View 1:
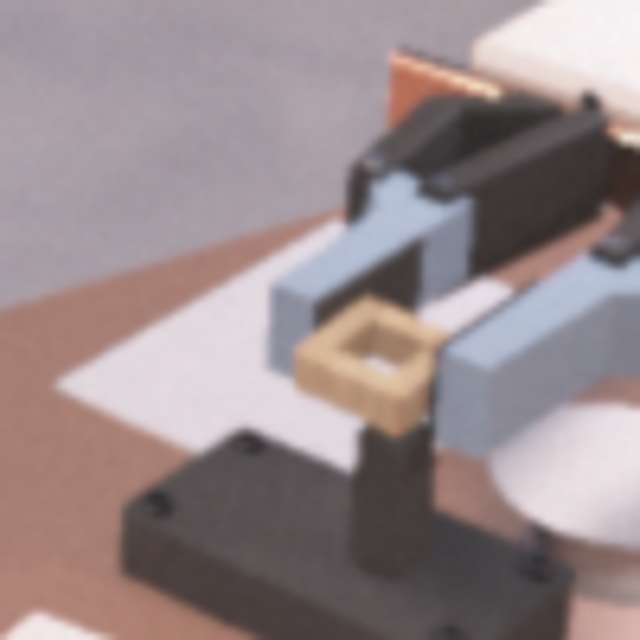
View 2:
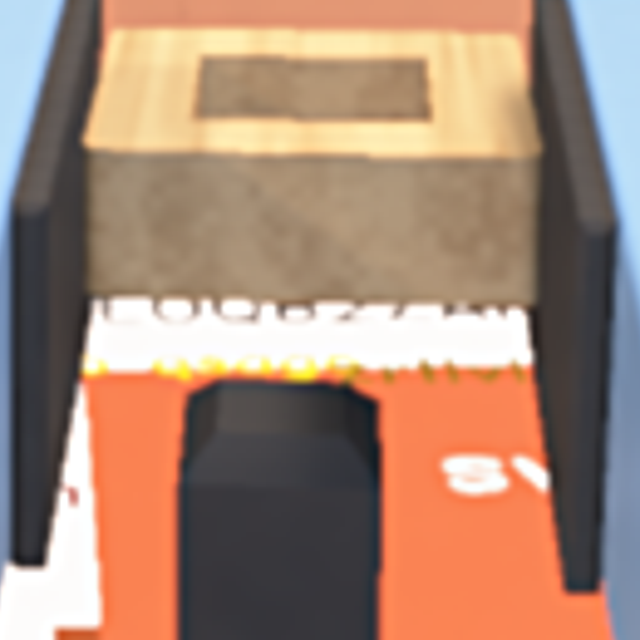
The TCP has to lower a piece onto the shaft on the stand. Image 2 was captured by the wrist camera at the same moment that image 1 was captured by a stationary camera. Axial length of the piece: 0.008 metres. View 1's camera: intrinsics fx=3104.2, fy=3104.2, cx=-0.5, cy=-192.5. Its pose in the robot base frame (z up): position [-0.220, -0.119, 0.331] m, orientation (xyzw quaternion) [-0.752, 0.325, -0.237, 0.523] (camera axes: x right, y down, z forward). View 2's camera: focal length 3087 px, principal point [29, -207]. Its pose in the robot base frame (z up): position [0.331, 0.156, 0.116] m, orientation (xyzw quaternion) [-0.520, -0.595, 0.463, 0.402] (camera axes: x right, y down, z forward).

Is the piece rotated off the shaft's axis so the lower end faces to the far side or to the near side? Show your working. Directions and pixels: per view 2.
If it were straight, the piece would be seen about 68° from end-on
It's seen about 71° from end-on
Its top leans 71 - 68 = 3° to the far side, so its lower end points to the near side
So: near side
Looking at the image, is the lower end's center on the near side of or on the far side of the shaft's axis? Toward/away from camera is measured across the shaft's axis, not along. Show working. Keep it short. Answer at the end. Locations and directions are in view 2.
View 2: lower end at [311, 232], shaft at [282, 405]
View 1: lower end at [381, 385], shaft at [398, 419]
Let g be the gap along the axis, d the offset away from view 2's camera, and s the offset to the right in view 2
s ≈ 1.4 mm
In view 2 it looks 9.1 mm out along the axis: 0.9 g + 0.43 d = 9.1
In view 1 it looks 5.5 mm out along the axis: 0.86 g - 0.44 d + 0.26 s = 5.5
Solving: g = 8.1 mm, d = 4.2 mm
So: far side
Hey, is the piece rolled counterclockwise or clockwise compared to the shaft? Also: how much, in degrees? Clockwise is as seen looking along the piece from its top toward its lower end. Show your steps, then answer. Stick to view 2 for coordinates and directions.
Across its lower end, its midline runs from [99, 228] to [526, 237]
Matched to the shaft, that would run from [99, 228] to [525, 236]
So it's rolled about 0°
So: 0°
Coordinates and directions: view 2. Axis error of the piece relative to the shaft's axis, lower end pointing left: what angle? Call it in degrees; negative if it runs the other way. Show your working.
Lower end at [311, 232]
10 mm back along its center line: [312, 50]
If it were straight, that would be at [315, 54]
The difference has a component of 2.5 px left
At about 19.14 px/mm, that's 2.5 / 19.14 = 0.1 mm
Its top leans asin(0.1 / 10) = 1° that way, so its lower end points right
So: -1
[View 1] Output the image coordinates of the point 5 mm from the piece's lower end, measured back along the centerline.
[382, 361]
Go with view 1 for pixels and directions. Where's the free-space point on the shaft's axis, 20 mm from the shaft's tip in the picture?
[405, 318]
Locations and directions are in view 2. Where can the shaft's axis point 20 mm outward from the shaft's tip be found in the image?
[288, 44]
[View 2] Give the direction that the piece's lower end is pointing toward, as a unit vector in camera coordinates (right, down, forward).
[0.01, 0.98, 0.19]
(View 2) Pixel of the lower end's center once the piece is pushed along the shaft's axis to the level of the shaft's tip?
[308, 372]
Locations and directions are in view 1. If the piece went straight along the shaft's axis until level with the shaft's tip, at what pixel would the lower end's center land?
[378, 425]
